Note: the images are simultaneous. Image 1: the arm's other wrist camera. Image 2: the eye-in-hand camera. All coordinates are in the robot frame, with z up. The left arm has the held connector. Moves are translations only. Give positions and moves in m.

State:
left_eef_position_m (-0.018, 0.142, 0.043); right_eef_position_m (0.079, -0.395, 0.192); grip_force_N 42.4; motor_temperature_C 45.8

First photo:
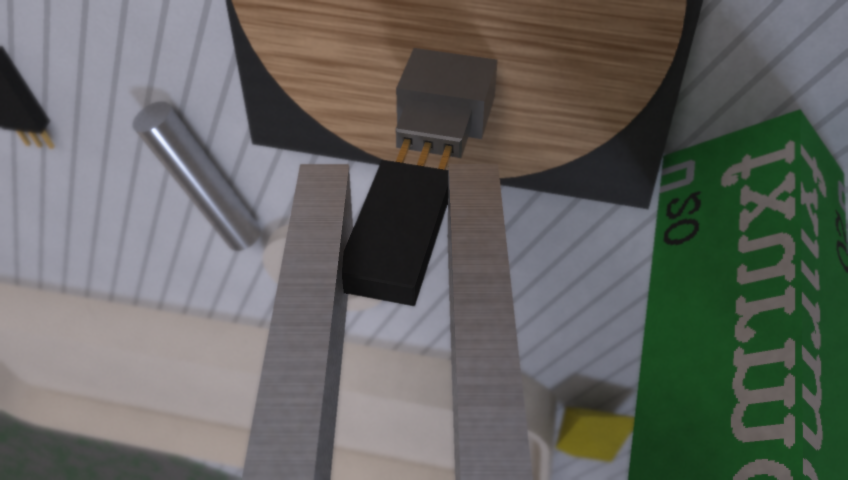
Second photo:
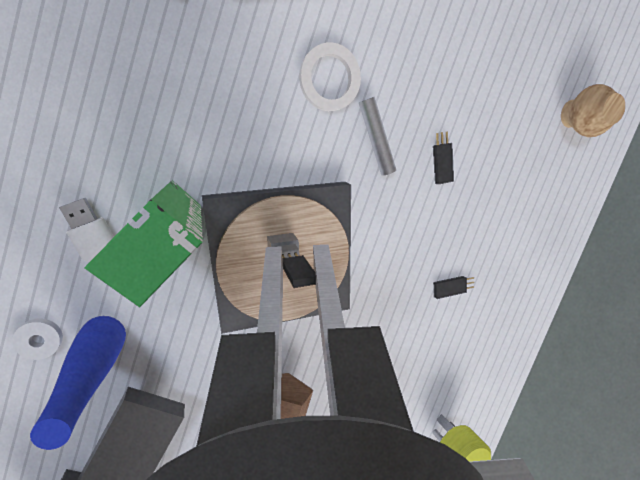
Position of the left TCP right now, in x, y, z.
(-0.018, 0.142, 0.043)
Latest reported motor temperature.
45.8 C
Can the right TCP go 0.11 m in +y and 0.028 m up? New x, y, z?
(0.079, -0.285, 0.220)
